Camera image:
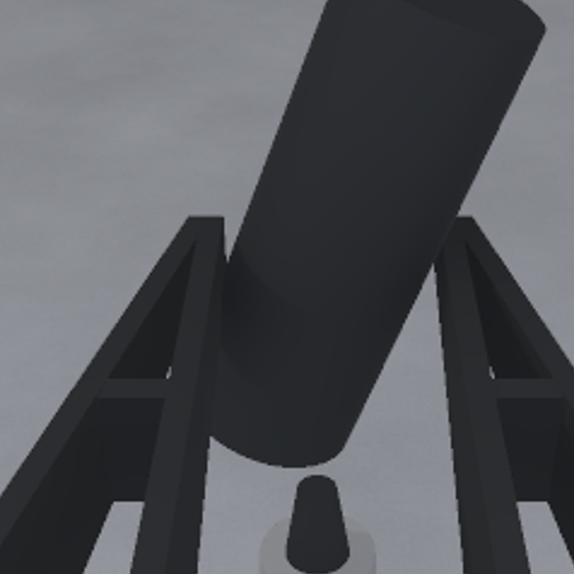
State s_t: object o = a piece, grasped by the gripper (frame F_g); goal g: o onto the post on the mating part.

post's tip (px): [317, 488]
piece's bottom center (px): [266, 407]
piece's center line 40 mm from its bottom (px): [410, 72]
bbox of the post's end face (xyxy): [297, 474, 337, 502]
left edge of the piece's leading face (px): [181, 385]
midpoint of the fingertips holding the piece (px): [330, 240]
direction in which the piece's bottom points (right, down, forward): [-0.35, 0.81, 0.48]
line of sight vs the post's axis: 48°
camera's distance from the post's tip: 13.7 cm
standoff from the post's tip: 1.41 cm
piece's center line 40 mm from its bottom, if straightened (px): [253, 47]
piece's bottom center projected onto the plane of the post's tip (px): [269, 507]
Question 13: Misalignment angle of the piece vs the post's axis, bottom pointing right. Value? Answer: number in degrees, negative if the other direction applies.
-20
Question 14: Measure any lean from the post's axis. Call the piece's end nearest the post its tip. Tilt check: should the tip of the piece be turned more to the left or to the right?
right
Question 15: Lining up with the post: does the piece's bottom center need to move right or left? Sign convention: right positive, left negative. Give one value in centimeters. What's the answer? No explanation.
0.54
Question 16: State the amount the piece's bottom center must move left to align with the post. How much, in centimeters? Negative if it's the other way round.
-0.54
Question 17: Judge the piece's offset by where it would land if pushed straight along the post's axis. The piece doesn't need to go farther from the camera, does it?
Yes, it does.
